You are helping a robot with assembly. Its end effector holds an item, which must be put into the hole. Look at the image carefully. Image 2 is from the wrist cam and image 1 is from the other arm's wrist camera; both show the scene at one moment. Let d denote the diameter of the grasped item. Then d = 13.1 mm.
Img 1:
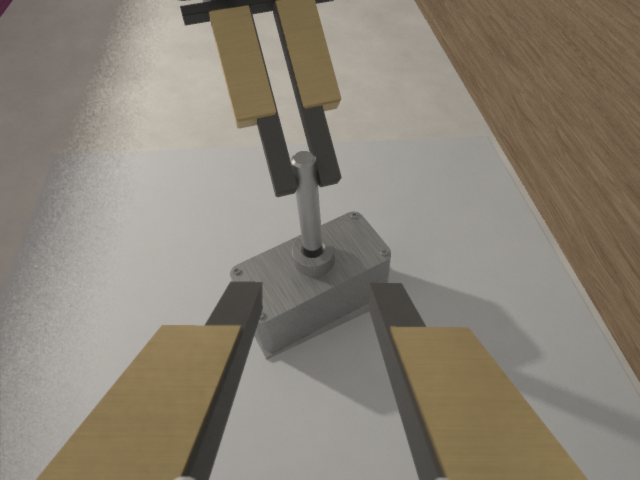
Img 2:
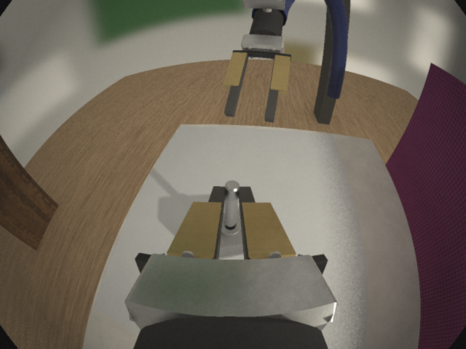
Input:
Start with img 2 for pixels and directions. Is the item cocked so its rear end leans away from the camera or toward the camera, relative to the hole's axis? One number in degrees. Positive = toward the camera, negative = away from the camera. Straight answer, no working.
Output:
0.0
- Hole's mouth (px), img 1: (313, 248)
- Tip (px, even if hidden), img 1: (312, 243)
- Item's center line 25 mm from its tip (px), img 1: (309, 218)
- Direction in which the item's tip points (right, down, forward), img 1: [0.05, 0.61, 0.79]
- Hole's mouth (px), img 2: (230, 224)
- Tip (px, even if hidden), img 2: (230, 222)
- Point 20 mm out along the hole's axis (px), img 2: (230, 217)
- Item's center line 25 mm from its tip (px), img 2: (230, 212)
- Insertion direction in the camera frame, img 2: [-0.05, 0.69, 0.72]
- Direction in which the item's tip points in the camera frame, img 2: [-0.04, 0.69, 0.72]
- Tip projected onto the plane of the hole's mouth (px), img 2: (230, 224)
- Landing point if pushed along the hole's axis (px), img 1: (313, 248)
